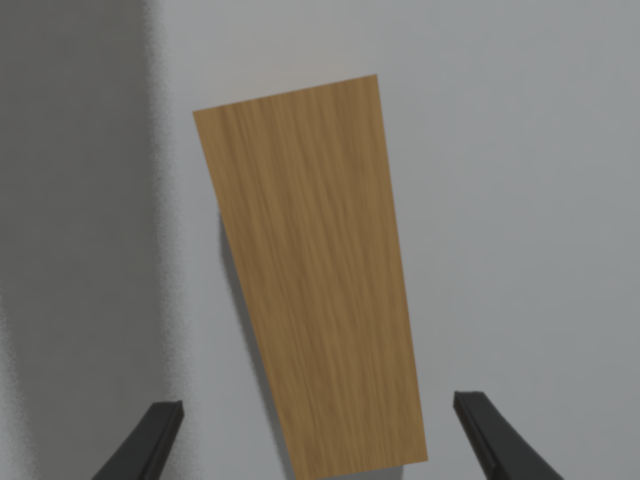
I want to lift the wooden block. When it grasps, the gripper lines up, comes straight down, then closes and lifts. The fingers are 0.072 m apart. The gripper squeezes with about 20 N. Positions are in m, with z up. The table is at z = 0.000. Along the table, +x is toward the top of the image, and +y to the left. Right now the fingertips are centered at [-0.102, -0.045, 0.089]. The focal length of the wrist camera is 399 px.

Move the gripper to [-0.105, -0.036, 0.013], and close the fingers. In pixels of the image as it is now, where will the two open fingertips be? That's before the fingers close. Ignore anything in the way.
[214, 291] and [375, 286]

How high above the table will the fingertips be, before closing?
0.013 m

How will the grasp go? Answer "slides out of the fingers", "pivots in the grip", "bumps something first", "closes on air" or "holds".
bumps something first

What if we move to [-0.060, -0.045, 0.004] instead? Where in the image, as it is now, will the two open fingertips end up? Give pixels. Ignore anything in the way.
[231, 188] and [398, 184]

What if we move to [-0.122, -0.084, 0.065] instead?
[327, 402] and [537, 395]
